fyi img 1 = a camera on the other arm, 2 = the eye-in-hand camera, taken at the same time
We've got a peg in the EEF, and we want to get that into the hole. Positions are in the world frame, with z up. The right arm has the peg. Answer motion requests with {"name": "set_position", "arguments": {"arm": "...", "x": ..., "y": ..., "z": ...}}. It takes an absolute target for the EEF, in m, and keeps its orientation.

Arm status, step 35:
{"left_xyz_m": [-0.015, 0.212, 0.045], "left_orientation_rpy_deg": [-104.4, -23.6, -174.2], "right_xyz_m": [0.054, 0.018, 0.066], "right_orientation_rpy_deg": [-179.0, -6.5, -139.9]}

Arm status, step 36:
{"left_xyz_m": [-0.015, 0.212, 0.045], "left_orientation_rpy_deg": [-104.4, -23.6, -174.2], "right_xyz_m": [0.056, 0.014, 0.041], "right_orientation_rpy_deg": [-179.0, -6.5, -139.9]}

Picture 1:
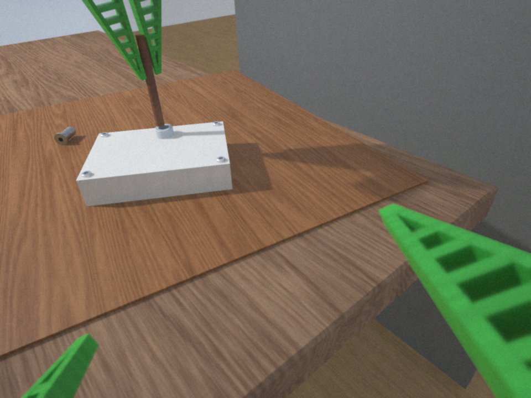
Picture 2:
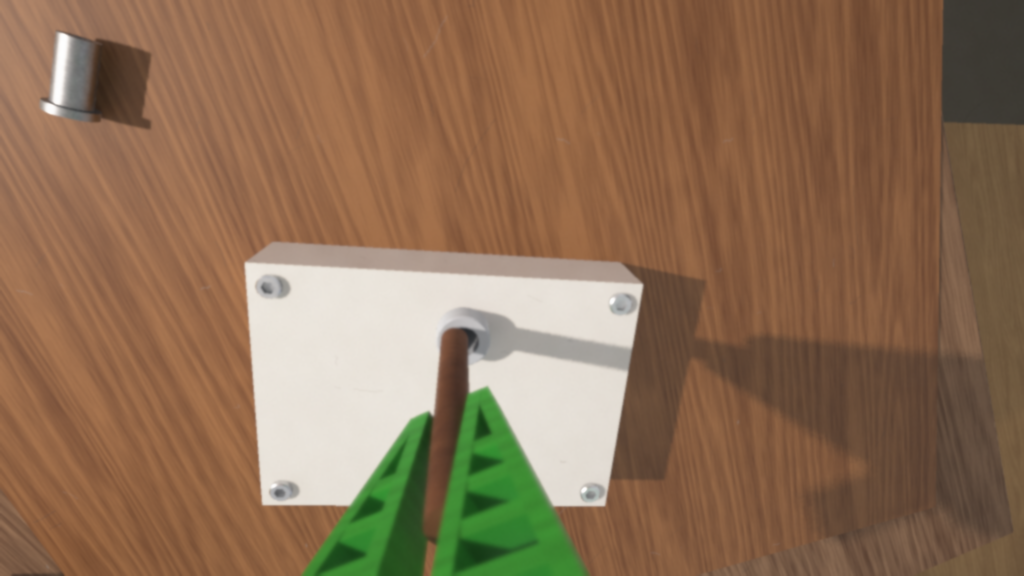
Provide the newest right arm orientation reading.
[-179.0, -6.5, -139.9]

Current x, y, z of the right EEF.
[0.056, 0.014, 0.041]
